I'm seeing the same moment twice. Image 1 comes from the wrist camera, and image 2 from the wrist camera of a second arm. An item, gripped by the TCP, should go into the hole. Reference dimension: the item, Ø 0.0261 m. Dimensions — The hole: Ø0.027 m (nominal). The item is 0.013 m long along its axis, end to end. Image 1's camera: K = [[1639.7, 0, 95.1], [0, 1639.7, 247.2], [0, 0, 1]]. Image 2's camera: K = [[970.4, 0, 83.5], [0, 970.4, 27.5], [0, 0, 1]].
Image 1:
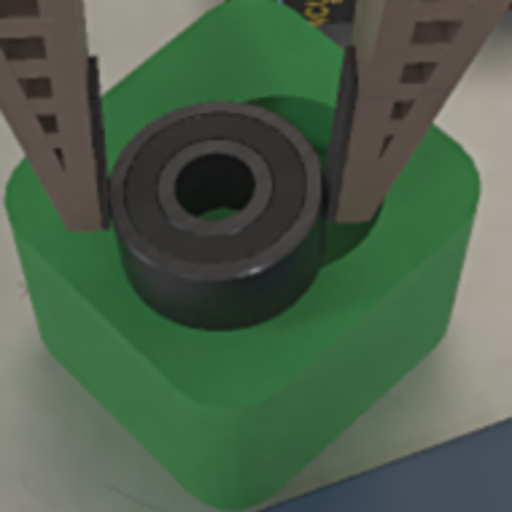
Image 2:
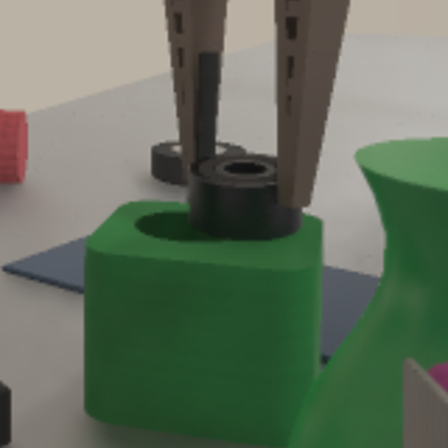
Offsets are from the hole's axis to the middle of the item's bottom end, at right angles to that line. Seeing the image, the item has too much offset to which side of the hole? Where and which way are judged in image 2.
The right
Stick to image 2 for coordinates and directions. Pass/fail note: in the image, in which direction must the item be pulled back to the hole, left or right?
Left
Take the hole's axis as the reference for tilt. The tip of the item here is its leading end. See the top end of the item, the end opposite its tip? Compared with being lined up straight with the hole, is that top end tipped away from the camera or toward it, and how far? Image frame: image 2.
Toward the camera, 5 degrees.
